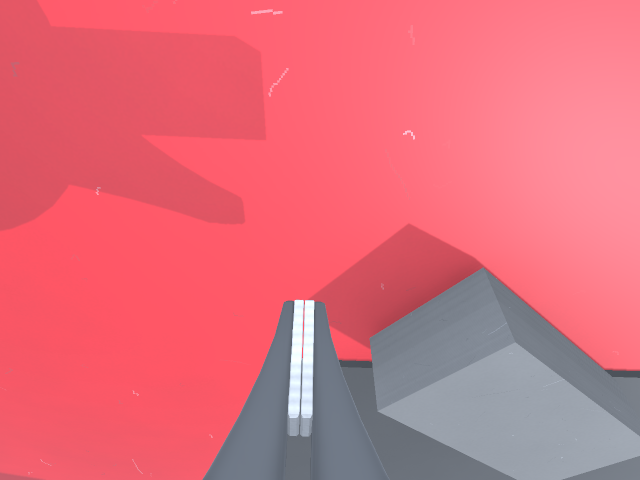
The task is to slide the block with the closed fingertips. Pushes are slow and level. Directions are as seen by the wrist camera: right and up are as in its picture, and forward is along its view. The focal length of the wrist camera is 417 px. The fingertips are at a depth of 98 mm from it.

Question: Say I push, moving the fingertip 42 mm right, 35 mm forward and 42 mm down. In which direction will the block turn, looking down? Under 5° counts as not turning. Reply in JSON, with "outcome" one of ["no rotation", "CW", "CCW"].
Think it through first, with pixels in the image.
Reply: The push goes from (304, 310) to (439, 422).
In the image, it goes mostly right.
The center of mass is at (512, 393). Projected to the push's height, it's at (521, 417).
The push's line passes below the center of mass.
Pushing right, below the center of mass, turns it counterclockwise.
Answer: {"outcome": "CCW"}
